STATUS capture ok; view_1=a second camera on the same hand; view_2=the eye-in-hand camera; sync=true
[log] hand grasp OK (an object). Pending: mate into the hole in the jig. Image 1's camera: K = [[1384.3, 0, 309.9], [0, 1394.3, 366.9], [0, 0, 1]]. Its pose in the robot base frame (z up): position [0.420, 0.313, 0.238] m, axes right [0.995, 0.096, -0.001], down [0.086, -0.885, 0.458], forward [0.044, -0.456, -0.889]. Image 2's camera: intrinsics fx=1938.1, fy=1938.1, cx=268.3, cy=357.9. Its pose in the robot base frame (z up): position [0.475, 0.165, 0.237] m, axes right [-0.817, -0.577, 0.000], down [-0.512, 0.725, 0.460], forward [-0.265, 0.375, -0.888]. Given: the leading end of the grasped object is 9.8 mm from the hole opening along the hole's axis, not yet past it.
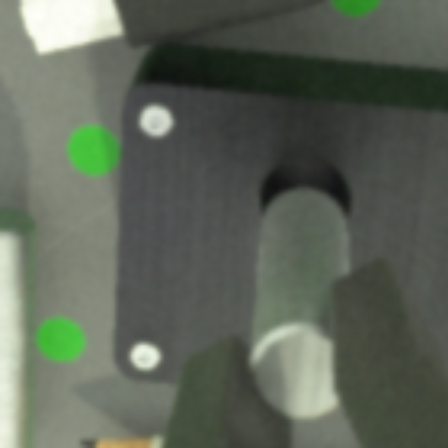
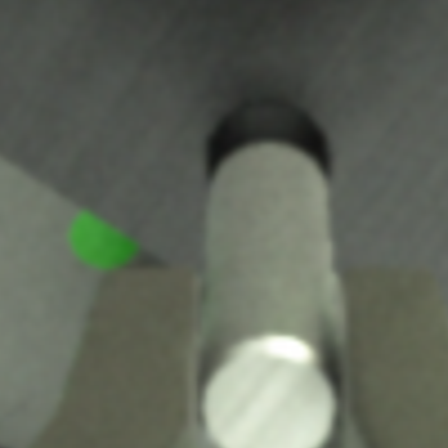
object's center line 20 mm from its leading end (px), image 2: (268, 270)
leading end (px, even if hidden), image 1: (303, 227)
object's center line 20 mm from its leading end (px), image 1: (303, 279)
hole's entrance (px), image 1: (304, 203)
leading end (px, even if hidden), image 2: (268, 195)
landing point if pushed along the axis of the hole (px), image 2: (268, 163)
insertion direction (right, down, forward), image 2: [0.00, -0.46, 0.89]

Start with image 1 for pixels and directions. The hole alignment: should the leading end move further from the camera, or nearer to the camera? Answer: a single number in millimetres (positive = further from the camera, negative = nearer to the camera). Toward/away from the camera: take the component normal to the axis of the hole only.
-0.2
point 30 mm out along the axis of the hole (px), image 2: (267, 272)
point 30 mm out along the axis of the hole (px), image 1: (303, 278)
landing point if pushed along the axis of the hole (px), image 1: (304, 204)
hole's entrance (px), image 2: (267, 164)
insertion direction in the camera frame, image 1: [0.00, -0.46, 0.89]

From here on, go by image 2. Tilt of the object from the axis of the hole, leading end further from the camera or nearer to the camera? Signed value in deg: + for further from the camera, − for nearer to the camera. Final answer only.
0

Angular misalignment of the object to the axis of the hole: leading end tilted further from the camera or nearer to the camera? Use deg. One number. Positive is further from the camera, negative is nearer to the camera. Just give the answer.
0
